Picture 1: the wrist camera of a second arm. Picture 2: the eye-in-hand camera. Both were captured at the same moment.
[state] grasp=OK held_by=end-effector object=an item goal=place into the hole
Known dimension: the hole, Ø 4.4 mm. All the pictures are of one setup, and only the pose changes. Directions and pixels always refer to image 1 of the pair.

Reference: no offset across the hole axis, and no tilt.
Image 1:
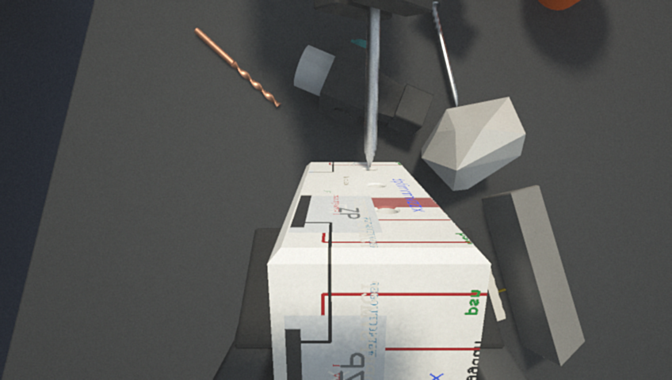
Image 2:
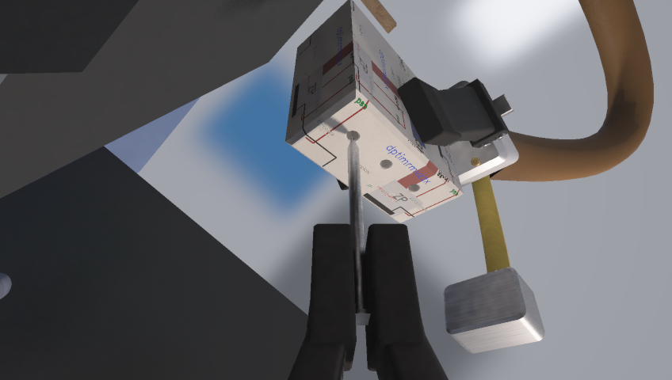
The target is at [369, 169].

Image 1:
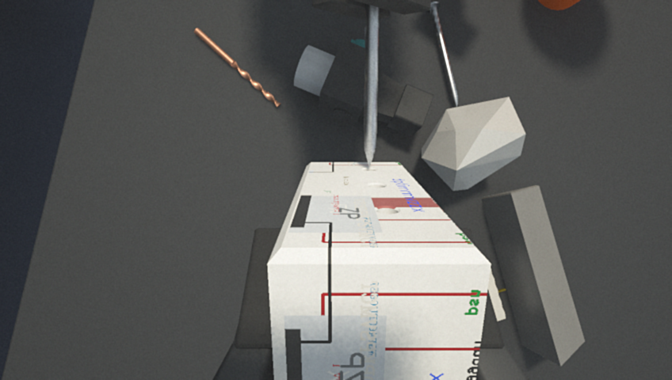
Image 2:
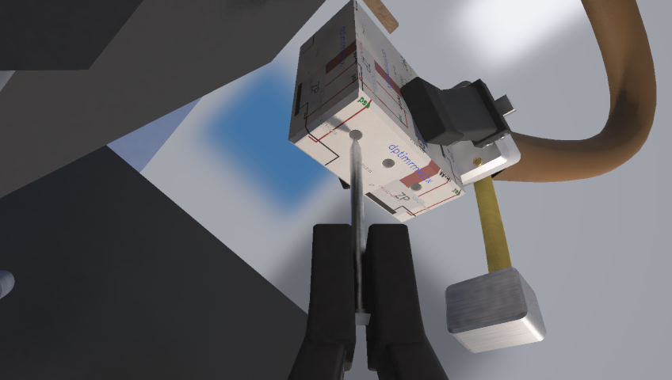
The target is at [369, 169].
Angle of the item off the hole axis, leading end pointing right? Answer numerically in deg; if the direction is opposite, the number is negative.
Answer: +0.5
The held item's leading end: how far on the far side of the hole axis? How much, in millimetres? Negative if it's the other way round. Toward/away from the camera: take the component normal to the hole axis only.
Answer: 0.0
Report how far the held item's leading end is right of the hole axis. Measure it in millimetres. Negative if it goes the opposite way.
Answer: 0.0
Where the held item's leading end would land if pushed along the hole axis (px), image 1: [369, 169]
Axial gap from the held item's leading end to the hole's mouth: 1.3 mm

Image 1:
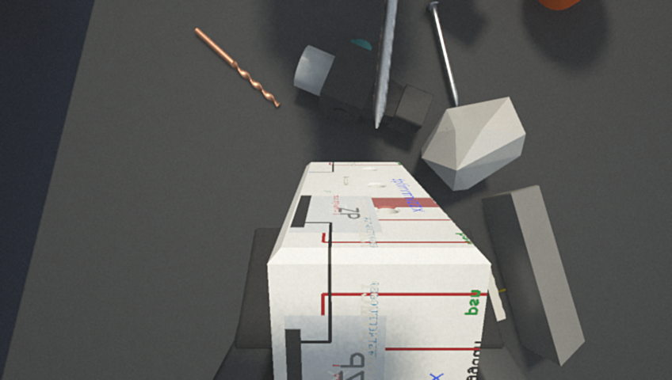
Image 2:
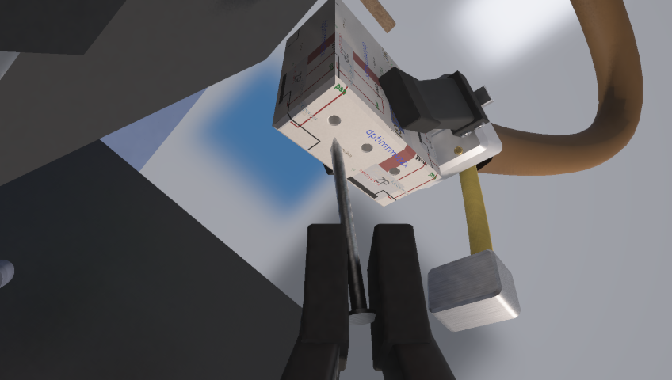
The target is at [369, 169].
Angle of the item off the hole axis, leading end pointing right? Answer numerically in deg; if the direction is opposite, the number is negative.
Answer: -4.5
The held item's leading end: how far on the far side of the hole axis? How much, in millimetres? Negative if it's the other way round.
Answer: +2.2
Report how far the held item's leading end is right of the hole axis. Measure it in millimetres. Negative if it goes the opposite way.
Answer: +1.8
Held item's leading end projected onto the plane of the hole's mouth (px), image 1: [375, 167]
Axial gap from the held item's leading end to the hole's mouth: 12.5 mm

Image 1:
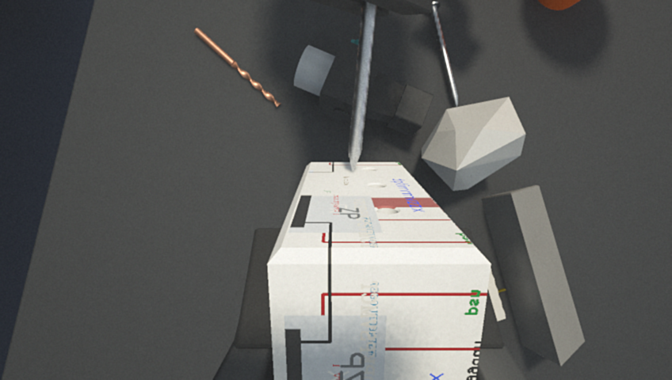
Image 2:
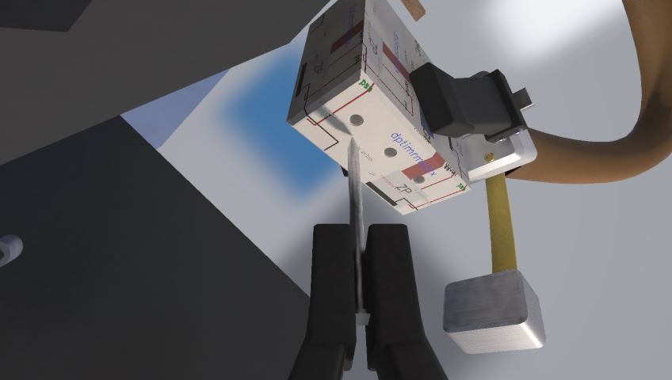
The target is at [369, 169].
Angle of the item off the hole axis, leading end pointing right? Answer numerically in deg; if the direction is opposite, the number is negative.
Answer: -5.0
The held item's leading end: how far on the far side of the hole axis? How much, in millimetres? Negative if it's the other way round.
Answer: -5.3
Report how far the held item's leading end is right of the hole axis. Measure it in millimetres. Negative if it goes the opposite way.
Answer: -5.1
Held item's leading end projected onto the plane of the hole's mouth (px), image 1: [352, 172]
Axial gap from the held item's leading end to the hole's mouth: 0.7 mm

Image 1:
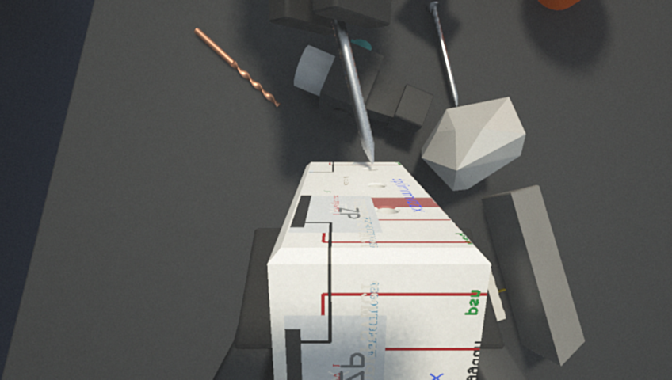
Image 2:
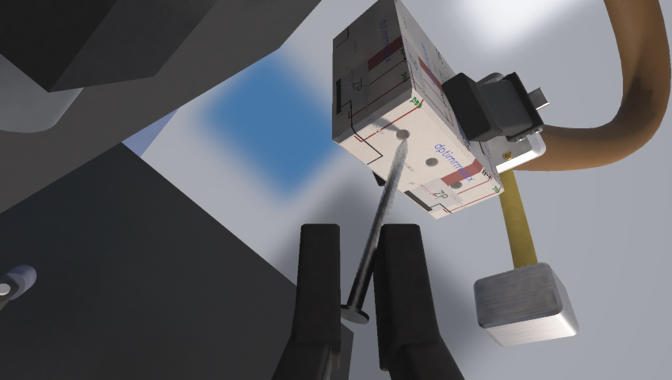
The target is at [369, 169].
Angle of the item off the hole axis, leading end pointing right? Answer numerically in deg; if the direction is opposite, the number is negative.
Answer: +15.2
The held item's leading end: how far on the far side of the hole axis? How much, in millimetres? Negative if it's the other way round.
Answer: -0.5
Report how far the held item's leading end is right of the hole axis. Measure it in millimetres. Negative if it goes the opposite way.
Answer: +0.9
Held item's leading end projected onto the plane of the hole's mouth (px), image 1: [372, 169]
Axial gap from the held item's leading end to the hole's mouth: 1.8 mm
